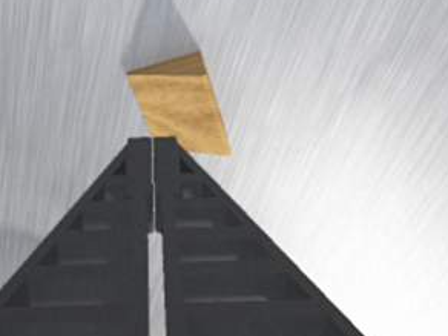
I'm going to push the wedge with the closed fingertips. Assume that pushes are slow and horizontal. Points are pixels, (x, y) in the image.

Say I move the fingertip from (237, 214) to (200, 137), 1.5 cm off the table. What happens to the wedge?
It slides along with almost no turn.
